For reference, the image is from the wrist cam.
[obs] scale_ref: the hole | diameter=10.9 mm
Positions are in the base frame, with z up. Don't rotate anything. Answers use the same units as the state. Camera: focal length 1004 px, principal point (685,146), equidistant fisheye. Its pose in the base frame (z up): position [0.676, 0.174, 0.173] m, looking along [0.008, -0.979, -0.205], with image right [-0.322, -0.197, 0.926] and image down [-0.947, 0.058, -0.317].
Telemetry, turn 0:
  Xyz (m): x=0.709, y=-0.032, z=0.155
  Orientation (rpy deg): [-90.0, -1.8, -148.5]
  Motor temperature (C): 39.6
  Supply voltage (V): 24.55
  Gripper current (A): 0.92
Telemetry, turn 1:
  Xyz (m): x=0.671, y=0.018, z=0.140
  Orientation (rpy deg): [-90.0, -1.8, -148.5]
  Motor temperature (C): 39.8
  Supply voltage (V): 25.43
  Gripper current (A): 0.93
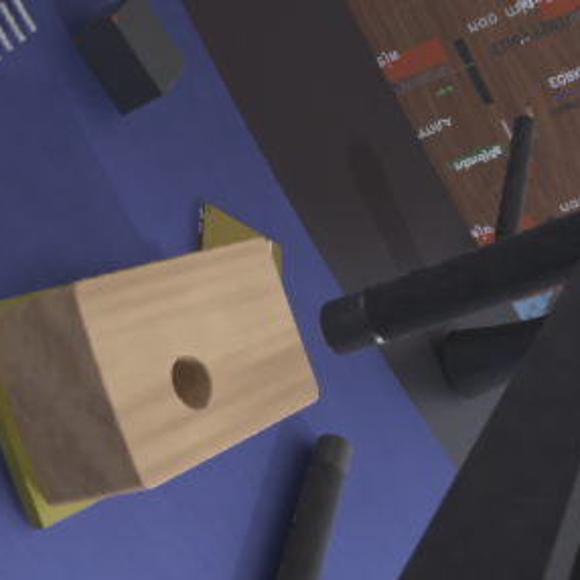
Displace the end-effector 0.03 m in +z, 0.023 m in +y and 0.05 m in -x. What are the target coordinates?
x=0.621, y=0.041, z=0.170
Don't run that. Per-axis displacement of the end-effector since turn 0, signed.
x=-0.038, y=0.050, z=-0.015
